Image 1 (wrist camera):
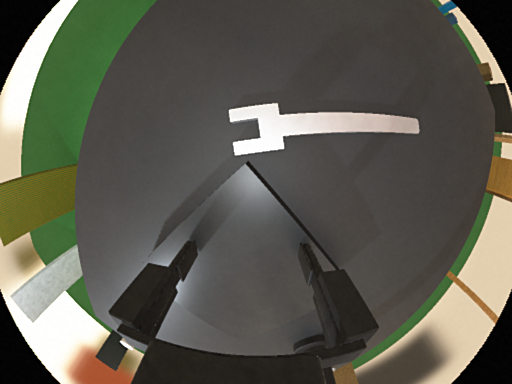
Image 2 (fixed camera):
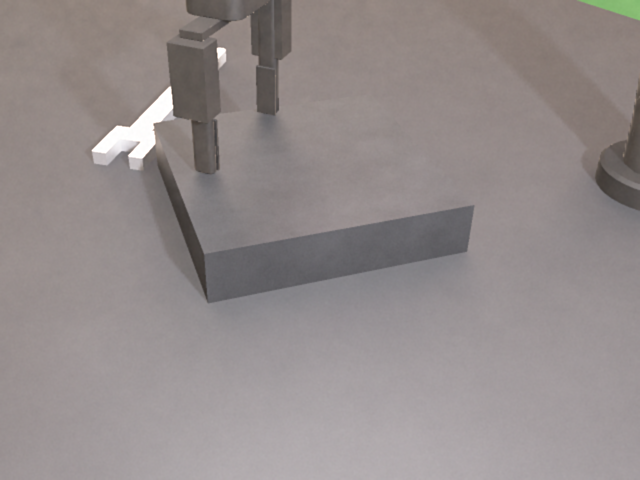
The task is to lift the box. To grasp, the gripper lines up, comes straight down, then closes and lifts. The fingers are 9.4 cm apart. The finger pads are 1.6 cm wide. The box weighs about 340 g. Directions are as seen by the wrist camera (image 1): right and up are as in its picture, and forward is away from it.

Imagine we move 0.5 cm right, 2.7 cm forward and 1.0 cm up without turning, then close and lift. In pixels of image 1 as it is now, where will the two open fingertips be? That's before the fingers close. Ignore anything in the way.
(209, 231) and (297, 232)

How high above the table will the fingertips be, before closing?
1.2 cm

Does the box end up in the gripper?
No

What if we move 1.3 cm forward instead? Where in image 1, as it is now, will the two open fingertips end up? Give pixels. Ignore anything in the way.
(201, 243) and (295, 245)
